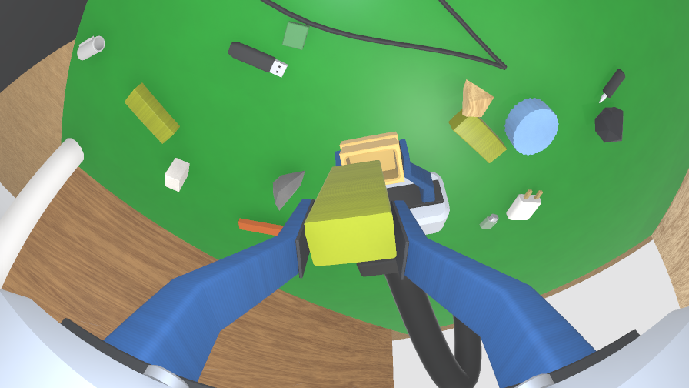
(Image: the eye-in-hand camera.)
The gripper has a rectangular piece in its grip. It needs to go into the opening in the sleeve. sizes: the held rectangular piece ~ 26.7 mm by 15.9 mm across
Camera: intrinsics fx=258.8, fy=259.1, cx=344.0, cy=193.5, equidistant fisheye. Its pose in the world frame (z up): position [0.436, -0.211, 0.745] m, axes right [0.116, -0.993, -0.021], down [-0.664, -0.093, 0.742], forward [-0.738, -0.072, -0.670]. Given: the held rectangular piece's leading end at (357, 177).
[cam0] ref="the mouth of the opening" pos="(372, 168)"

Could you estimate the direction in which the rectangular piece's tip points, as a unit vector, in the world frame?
[-0.45, -0.11, -0.88]
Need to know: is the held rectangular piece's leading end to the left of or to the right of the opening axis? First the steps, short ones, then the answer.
Tip at (357, 177), opening at (372, 168)
Gap along the axis ≈ 4.9 mm
Pushed straight in, it lands at (358, 174)
Its miss has a component of 14.4 px left
Scale that way ≈ 1.78 px/mm
Offset = 14.4 / 1.78 = 8.1 mm
Answer: Left
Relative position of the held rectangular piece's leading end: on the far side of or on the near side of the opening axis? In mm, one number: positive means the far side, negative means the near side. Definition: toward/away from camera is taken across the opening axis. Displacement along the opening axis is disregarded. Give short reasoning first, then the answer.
Tip at (357, 177), opening at (372, 168)
Gap along the axis ≈ 4.9 mm
Pushed straight in, it lands at (358, 174)
Its miss has a component of 6.6 px to the far side
Scale that way ≈ 1.69 px/mm
Offset = 6.6 / 1.69 = 3.9 mm
Answer: 3.9
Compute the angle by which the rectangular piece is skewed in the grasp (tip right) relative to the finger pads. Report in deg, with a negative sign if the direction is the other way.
2
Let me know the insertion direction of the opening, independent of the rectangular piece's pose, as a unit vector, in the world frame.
[-0.41, -0.12, -0.91]
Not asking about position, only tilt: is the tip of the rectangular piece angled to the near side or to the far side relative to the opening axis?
Far side
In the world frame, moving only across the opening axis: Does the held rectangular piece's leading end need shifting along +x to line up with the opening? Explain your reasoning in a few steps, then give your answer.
Move right ≈ 8.1 mm, along [0.14, -0.99, 0.06]
Move to the far side ≈ -3.9 mm, along [-0.90, -0.10, 0.42]
x: 8.1 × 0.14 + -3.9 × -0.9 = 4.6 mm
Answer: Yes
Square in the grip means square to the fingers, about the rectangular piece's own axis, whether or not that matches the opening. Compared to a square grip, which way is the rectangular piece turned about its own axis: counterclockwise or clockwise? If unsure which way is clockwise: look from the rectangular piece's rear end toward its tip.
Counterclockwise
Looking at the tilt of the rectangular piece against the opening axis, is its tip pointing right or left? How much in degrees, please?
1° left
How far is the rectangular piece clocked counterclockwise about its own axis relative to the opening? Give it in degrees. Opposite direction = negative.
-2
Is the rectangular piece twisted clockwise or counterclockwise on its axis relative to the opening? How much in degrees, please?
2° clockwise
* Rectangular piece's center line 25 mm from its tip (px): (356, 192)
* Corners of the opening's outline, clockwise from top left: (345, 158), (394, 149), (399, 178), (351, 186)
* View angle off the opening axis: 17°
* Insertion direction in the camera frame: [0.09, -0.39, 0.92]
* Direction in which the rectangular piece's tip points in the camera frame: [0.08, -0.34, 0.94]
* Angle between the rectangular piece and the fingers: 2°
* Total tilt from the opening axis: 3°
